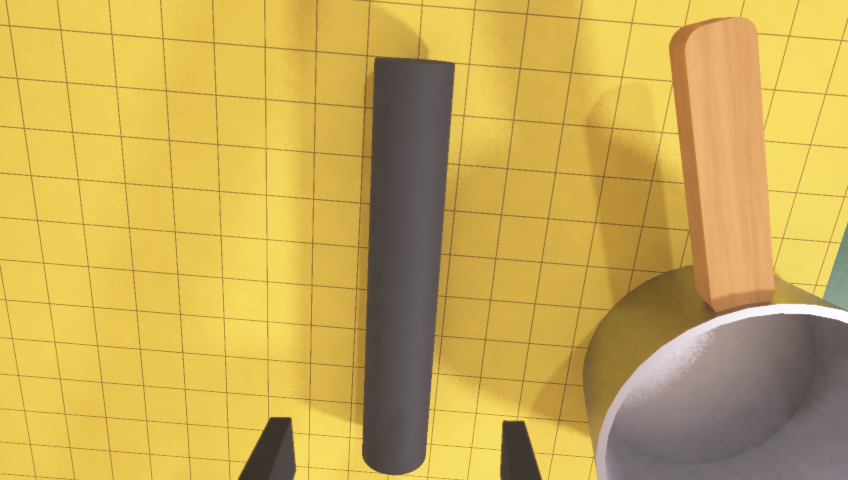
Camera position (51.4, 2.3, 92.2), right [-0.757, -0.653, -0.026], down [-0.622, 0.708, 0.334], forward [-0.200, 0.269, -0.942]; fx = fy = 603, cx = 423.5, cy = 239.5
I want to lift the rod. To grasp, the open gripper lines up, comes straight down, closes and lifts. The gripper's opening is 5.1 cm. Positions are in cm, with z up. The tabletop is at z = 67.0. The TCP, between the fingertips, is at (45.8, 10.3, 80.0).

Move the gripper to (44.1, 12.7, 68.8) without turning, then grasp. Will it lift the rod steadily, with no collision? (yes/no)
yes

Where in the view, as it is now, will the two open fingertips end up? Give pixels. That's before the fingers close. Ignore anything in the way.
(351, 332) and (468, 333)

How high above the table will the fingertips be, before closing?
1.8 cm

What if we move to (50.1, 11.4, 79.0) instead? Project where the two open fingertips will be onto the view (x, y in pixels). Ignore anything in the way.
(140, 348) and (341, 350)

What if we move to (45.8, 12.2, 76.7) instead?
(282, 411) and (449, 414)

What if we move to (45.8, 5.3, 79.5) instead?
(428, 297) and (651, 299)
